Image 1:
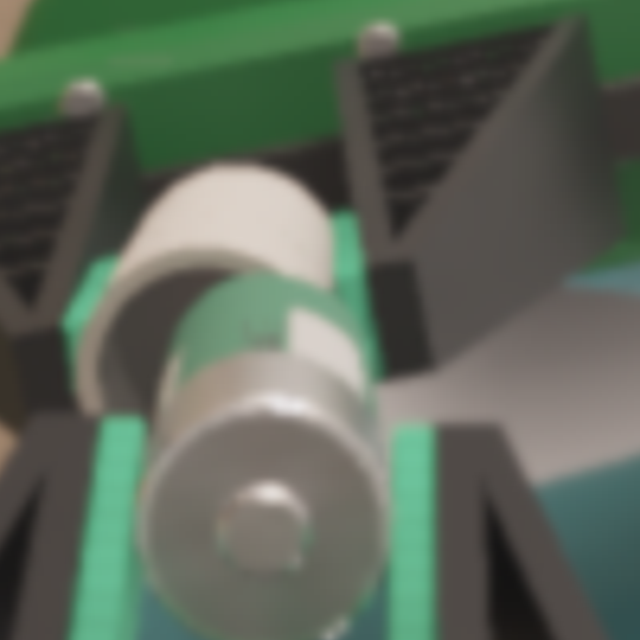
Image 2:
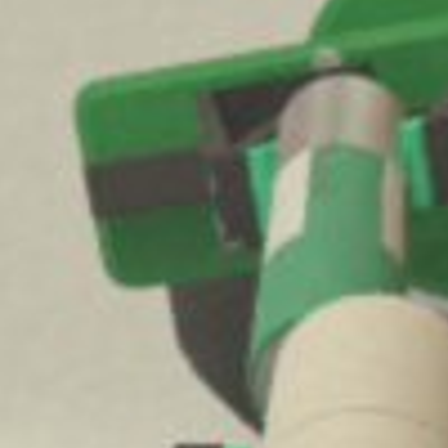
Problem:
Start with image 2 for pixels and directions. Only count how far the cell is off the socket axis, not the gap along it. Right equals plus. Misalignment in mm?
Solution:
-4 mm
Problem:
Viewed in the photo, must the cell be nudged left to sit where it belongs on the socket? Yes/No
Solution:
No
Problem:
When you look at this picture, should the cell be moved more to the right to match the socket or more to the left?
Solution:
right
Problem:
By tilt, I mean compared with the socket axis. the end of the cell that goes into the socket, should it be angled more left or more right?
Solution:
left
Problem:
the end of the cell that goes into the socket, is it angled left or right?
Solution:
right
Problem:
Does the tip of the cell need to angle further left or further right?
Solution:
Further left
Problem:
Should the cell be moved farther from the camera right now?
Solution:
No
